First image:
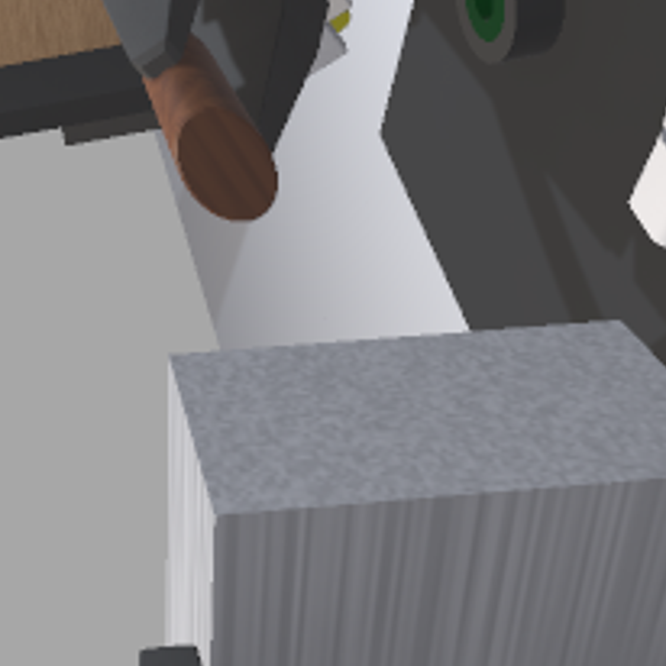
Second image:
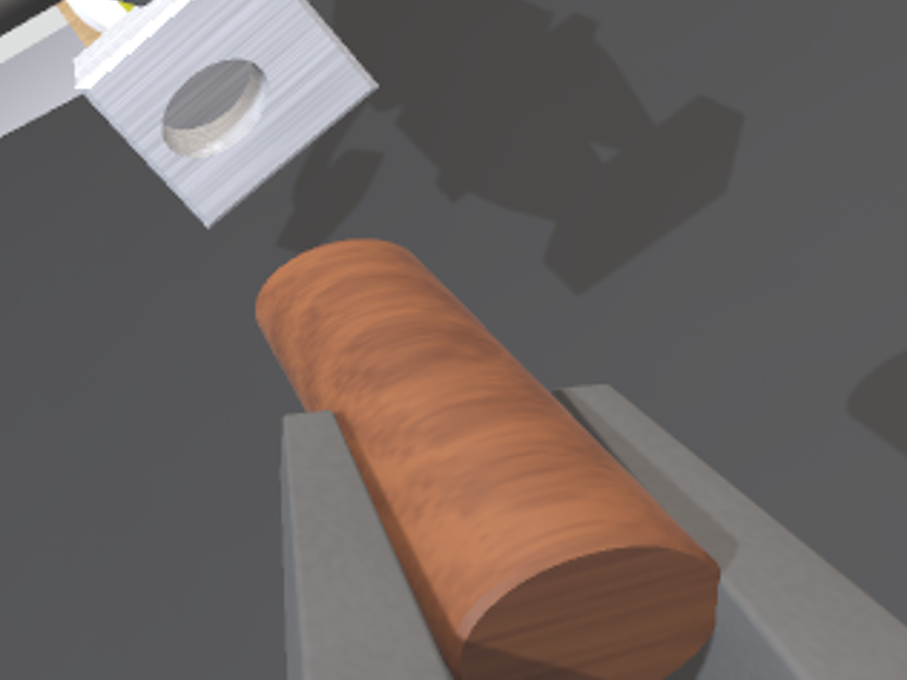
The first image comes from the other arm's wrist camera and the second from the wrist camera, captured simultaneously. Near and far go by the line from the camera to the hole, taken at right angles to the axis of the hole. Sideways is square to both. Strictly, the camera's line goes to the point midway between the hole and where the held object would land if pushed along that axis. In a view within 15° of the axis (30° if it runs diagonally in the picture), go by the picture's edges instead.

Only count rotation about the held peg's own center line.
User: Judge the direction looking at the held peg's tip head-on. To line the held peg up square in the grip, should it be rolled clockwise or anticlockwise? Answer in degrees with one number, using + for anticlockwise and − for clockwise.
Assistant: 6
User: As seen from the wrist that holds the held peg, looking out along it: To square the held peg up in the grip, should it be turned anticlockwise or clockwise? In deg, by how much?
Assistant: Clockwise, 6°
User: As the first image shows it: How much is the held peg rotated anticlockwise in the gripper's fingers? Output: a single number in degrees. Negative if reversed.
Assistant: -6
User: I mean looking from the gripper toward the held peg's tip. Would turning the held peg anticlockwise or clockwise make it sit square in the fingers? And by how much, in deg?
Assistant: Clockwise, 6°
